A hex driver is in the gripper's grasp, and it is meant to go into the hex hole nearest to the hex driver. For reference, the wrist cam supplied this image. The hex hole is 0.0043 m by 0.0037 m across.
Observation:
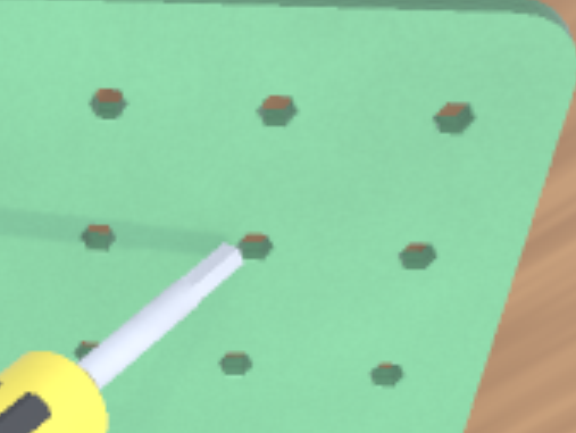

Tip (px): (230, 256)
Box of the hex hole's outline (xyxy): [237, 234, 272, 261]
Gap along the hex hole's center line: 2.0 mm
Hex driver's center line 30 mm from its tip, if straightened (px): (231, 422)
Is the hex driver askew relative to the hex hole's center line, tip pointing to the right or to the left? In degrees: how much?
Right, 31°
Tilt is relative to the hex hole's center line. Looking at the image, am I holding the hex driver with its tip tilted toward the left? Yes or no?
No
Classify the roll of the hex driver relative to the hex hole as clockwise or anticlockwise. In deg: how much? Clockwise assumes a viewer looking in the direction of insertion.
Hard to tell from this view: somewhere between 23° clockwise and 8° anticlockwise. A closer look or another angle would help.
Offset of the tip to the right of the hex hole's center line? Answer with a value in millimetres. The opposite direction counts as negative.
-2.8
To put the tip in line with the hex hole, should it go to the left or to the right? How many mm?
Right, 2.8 mm
